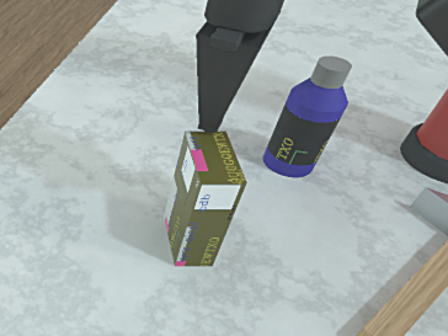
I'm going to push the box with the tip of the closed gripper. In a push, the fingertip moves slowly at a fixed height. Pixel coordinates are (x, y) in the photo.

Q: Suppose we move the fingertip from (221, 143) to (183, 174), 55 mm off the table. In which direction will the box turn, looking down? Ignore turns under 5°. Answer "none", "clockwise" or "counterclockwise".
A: counterclockwise
